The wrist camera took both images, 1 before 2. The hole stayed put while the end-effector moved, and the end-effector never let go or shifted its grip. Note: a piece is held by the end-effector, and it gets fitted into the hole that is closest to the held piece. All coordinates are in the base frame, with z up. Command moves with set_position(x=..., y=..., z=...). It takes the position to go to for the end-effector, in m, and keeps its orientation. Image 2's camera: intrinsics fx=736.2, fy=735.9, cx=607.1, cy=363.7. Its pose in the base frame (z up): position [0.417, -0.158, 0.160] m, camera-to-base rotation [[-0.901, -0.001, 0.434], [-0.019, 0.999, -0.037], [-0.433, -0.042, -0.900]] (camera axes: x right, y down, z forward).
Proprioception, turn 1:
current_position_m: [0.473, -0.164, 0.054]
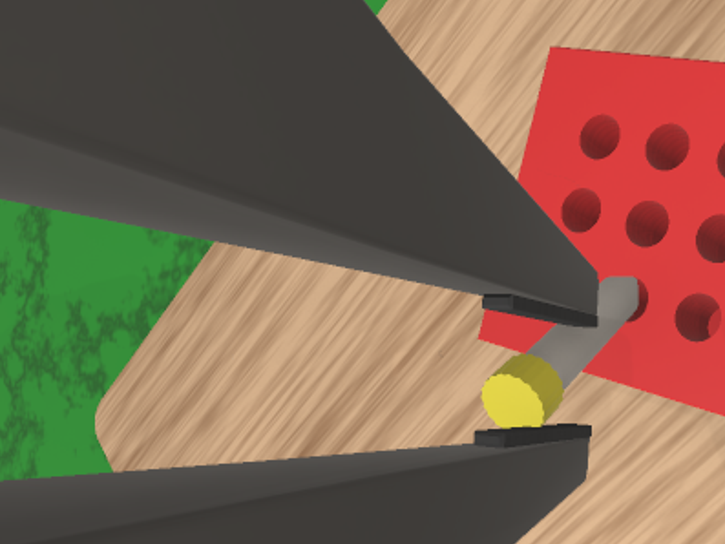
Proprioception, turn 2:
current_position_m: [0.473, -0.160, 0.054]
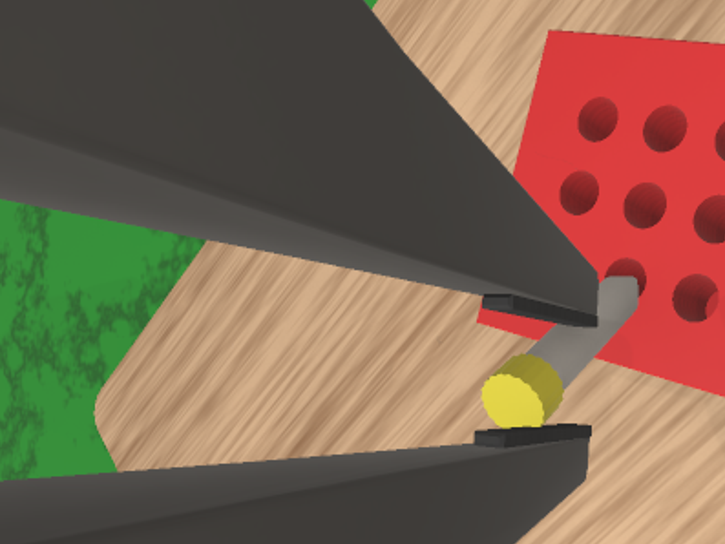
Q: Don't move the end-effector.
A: set_position(x=0.473, y=-0.160, z=0.054)

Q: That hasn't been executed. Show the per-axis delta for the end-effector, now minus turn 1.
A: [0.000, 0.004, 0.000]

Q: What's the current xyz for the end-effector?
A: [0.473, -0.160, 0.054]
